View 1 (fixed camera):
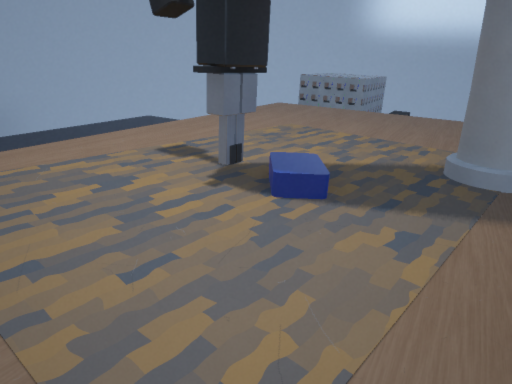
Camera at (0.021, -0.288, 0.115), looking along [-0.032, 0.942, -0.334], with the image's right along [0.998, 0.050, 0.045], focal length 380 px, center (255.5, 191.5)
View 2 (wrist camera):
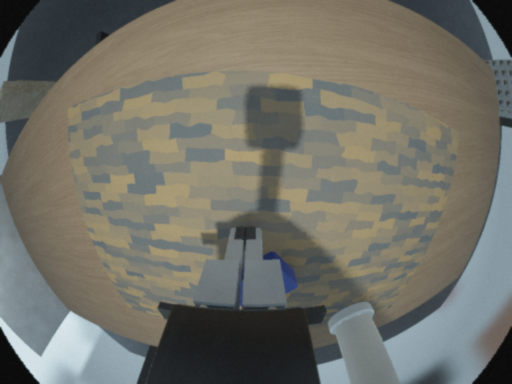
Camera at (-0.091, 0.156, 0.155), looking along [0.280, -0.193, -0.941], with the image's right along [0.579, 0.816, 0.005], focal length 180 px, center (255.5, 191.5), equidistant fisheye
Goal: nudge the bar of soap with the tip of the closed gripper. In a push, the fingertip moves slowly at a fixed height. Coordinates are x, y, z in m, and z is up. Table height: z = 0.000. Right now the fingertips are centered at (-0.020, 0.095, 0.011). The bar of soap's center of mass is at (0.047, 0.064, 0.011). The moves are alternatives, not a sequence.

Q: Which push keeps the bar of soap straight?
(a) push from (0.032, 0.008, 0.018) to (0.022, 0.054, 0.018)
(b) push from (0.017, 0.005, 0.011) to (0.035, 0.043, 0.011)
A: (b)

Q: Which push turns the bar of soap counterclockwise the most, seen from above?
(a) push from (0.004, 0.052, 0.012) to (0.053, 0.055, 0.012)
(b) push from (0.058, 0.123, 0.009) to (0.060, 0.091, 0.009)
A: (a)

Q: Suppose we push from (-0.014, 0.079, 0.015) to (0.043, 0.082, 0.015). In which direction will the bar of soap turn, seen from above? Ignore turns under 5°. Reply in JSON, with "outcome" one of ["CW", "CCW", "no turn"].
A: {"outcome": "CW"}

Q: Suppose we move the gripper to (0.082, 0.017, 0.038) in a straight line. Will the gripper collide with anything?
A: Yes.

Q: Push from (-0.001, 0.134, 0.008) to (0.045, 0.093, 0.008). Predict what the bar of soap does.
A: It slides, and turns clockwise by about 10° (seen from above).

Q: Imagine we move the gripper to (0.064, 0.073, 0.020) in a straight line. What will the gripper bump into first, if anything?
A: The bar of soap

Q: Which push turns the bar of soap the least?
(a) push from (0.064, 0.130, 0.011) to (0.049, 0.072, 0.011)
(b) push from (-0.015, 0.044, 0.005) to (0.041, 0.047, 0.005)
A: (a)
